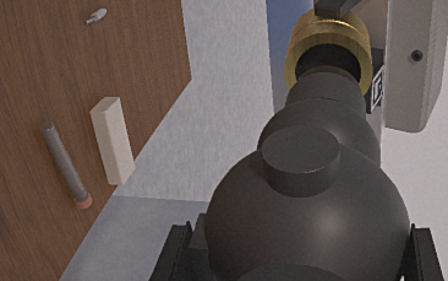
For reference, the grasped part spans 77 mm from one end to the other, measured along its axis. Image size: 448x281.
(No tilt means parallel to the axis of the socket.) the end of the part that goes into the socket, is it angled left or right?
right
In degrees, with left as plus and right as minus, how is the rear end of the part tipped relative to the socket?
+3°
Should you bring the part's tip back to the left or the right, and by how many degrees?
The left, 3°
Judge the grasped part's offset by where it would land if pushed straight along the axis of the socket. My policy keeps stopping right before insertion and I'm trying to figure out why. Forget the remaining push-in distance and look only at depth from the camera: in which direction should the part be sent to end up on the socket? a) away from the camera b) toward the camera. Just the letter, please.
b
